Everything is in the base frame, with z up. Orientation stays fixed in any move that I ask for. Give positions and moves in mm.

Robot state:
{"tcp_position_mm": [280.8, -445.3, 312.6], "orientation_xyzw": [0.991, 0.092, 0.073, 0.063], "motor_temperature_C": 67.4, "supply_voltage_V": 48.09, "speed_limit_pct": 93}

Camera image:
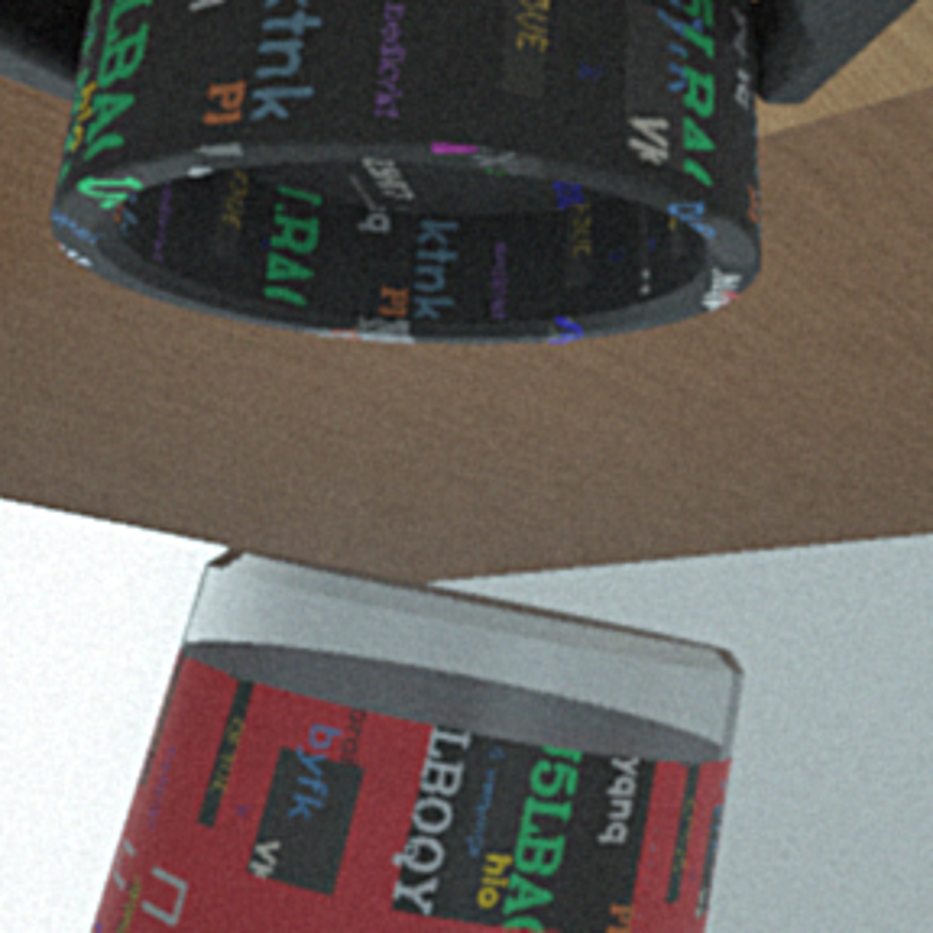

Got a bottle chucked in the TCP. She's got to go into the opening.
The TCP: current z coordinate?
312.6 mm
